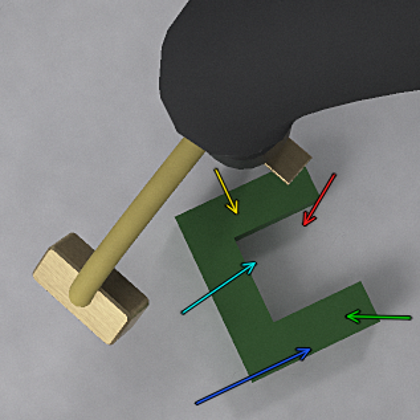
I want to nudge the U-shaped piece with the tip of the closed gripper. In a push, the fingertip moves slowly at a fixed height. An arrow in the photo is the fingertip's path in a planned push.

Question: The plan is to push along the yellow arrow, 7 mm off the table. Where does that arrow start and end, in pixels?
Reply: From [215, 169] to [236, 212]

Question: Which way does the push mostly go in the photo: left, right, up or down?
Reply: down

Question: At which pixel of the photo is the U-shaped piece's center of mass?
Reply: [266, 275]

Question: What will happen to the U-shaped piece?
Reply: It slides along with almost no turn.
